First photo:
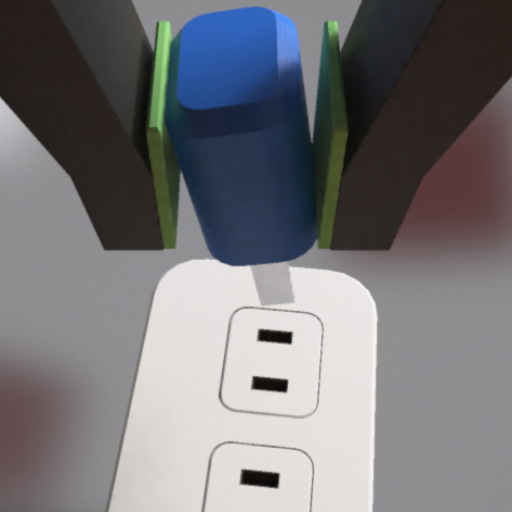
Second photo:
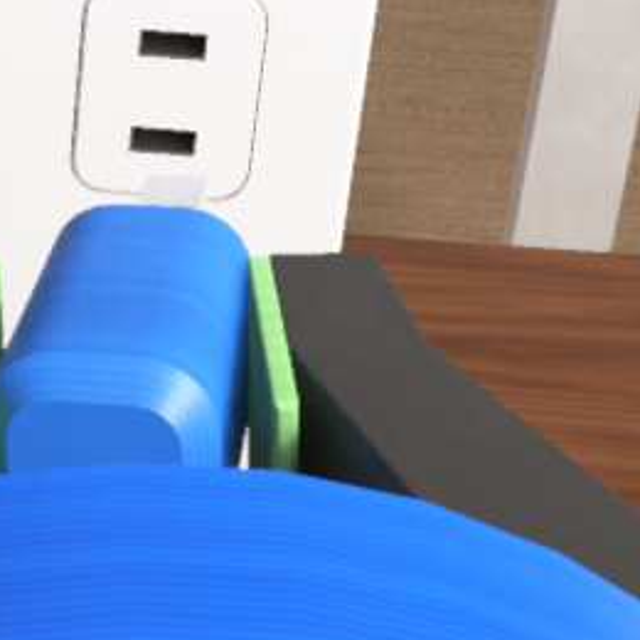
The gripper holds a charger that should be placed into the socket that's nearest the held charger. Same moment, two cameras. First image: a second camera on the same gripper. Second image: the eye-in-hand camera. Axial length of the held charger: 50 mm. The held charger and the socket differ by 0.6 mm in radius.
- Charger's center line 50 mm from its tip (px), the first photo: (228, 58)
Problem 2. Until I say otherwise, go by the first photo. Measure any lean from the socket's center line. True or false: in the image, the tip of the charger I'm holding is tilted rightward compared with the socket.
True
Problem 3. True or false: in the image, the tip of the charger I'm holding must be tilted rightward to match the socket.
False
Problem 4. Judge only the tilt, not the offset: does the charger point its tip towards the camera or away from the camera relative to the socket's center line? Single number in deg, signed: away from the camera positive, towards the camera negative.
-0.2
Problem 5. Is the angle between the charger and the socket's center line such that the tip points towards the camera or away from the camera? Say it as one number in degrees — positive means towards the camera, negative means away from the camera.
0.2
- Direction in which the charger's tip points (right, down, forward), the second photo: [0.18, -0.34, 0.92]
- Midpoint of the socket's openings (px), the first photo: (272, 360)
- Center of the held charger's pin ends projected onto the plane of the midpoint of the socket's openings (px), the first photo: (272, 366)
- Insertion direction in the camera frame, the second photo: [0.01, -0.35, 0.94]
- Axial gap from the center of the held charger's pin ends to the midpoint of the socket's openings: 36.8 mm
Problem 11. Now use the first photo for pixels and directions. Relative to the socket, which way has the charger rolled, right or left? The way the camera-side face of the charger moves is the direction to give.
Right
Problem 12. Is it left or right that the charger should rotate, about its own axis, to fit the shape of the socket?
Left
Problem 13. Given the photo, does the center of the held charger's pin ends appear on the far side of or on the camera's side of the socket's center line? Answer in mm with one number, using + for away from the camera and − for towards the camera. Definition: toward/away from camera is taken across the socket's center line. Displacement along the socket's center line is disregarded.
-1.8
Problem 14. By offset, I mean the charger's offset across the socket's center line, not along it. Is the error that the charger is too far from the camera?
No
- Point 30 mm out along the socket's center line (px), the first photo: (276, 286)
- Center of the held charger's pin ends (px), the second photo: (179, 237)
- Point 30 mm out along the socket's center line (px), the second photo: (177, 194)
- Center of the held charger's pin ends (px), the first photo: (277, 274)
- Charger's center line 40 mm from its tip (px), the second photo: (117, 443)
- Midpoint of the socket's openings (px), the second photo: (167, 93)
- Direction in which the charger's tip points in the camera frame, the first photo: [0.17, 0.54, 0.83]
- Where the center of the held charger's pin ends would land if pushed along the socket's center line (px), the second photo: (167, 107)
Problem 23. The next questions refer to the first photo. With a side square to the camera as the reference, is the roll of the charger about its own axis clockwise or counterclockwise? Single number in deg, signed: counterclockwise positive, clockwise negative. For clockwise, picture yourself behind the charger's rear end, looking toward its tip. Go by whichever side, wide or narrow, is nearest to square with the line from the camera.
-9.2
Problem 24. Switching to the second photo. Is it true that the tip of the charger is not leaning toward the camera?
Yes
